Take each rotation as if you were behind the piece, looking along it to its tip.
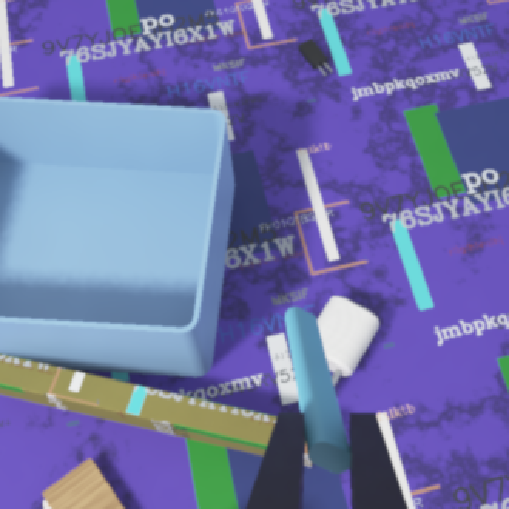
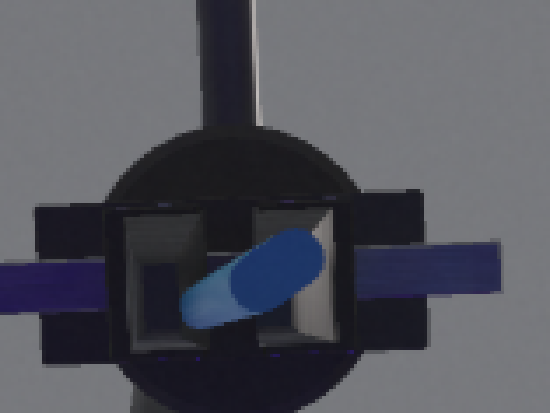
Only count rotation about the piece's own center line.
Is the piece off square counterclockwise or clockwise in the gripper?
Clockwise
